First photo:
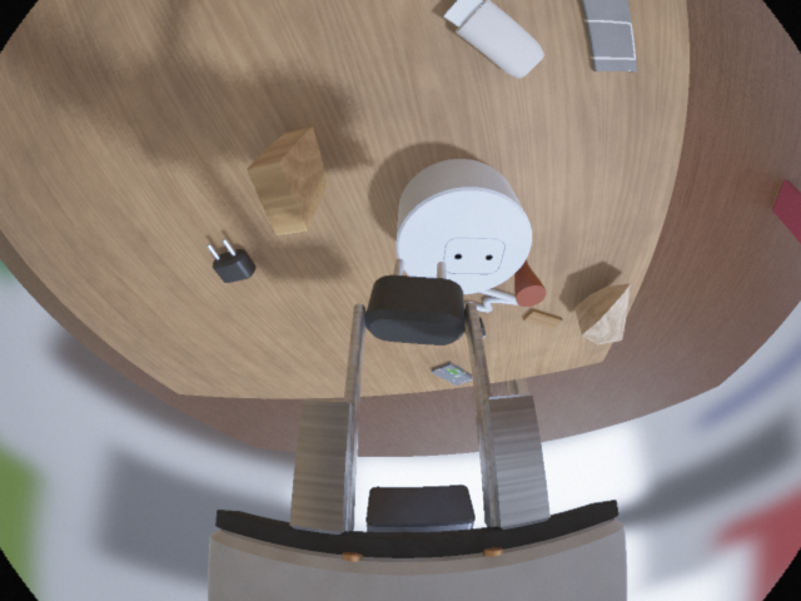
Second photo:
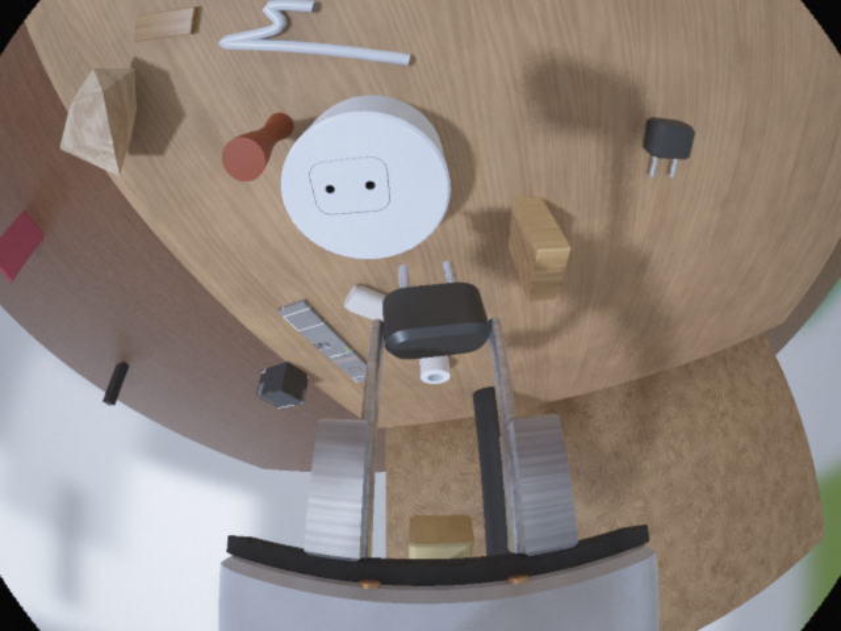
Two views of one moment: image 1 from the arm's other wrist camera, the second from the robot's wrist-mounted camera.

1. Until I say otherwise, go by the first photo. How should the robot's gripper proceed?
Swing the gripped mains plug's rear end 4° right and 3° farther from the camera, pivoting on its tip. Move the gripped mains plug 27.6 mm right and 29.1 mm farther from the camera. Then push it straight in.
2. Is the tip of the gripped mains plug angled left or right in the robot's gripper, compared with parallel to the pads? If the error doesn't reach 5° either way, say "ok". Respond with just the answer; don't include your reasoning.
right
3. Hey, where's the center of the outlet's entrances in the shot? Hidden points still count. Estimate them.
[473, 257]
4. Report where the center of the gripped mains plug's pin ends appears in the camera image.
[420, 262]
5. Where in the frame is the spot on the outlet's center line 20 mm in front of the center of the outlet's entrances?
[479, 281]
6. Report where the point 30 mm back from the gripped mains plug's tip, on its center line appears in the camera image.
[415, 312]
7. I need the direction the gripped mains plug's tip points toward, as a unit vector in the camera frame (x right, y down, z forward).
[0.11, -0.73, 0.67]
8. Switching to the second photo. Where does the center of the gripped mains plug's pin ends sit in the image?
[425, 265]
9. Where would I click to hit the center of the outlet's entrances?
[349, 187]
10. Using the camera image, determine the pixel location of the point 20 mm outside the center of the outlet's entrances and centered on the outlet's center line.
[342, 209]
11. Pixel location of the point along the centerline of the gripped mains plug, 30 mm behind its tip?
[435, 323]
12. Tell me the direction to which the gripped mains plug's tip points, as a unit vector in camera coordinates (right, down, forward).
[-0.11, -0.80, 0.58]
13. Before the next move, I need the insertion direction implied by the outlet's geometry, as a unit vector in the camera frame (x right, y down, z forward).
[-0.03, -0.78, 0.62]
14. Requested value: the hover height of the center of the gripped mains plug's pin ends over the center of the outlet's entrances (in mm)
31.1 mm
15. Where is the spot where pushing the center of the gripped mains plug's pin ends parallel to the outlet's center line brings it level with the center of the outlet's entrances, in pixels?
[422, 223]
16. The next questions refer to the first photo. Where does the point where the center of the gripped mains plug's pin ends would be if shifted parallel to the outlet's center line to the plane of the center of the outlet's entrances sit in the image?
[419, 223]
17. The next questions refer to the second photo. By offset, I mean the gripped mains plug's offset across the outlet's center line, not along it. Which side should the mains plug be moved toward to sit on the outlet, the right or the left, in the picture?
left
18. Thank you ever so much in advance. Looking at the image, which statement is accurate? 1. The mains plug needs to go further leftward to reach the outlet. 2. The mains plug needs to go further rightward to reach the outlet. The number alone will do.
1
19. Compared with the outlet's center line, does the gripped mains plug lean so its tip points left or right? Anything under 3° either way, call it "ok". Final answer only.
left
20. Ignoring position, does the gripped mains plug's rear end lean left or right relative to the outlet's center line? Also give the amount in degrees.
right, 5°
